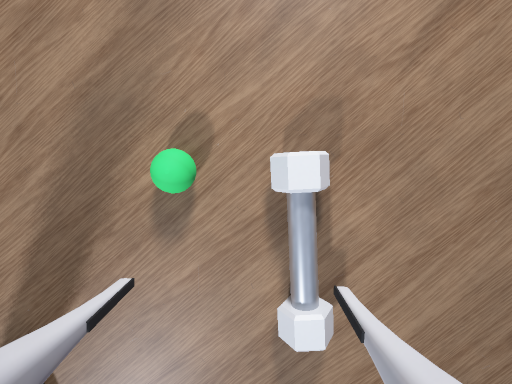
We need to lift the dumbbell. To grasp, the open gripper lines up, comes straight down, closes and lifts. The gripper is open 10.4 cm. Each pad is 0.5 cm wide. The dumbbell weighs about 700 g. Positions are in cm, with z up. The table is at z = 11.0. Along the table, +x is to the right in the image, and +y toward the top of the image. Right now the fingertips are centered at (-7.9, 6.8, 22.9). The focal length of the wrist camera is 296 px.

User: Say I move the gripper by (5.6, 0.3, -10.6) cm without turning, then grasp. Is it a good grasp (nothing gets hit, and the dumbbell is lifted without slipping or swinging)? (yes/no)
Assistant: yes

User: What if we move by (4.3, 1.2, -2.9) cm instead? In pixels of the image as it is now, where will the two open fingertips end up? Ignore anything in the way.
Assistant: (223, 243) and (392, 249)

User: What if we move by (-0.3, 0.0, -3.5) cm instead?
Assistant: (153, 259) and (315, 265)

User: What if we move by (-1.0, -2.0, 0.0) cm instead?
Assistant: (117, 318) and (313, 326)

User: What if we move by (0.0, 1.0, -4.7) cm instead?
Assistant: (162, 239) and (316, 245)

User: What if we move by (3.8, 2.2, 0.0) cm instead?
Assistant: (206, 240) and (408, 248)

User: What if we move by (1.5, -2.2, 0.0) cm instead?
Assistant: (164, 322) and (360, 329)
